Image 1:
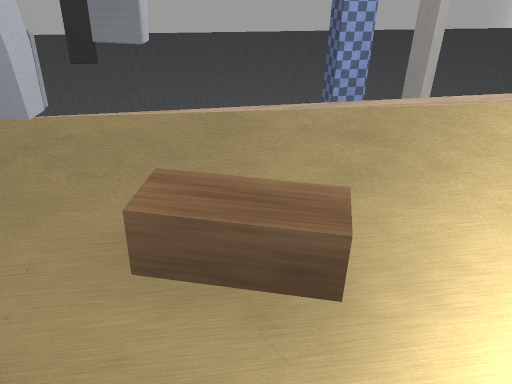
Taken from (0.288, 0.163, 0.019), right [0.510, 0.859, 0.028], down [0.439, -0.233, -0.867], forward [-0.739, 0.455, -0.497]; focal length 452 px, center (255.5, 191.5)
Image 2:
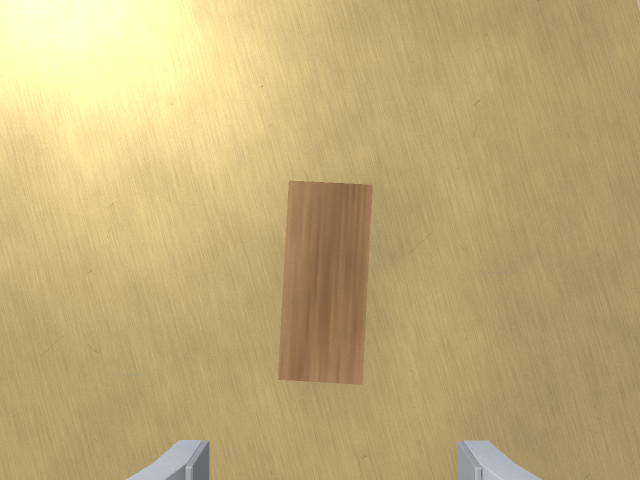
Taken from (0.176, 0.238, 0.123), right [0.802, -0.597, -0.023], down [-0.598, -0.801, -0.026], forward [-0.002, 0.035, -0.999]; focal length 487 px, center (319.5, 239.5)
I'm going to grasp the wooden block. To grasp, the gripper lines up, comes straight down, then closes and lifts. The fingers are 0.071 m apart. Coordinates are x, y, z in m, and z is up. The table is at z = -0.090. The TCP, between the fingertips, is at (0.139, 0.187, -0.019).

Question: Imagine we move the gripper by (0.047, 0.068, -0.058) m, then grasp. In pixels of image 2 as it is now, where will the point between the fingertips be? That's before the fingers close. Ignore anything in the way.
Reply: (323, 205)

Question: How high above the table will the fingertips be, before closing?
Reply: 0.014 m

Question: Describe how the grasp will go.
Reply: It's held firmly, and lifts cleanly.

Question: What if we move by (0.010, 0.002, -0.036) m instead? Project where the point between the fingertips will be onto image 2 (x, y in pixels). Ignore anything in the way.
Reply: (349, 407)

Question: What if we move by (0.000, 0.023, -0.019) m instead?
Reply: (290, 389)
